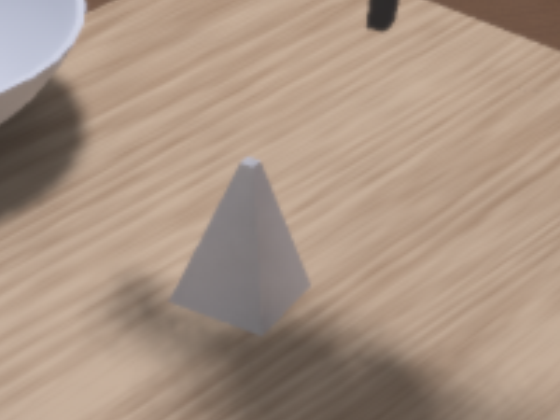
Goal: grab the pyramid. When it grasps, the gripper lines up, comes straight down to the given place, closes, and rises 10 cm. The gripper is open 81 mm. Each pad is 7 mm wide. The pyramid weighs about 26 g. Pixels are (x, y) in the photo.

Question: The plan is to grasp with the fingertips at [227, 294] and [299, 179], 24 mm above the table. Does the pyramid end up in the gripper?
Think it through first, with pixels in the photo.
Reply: Way in: clear.
The fingers overlap it by 30 mm from their tips.
Width at the pads: 23 mm
Once gripped, the pads press on it about 20° from head-on.
Weight: about 26 g
Center of mass: [243, 256], 6 mm horizontally from the middle of where it's gripped
The pads can hold that.
Answer: Yes
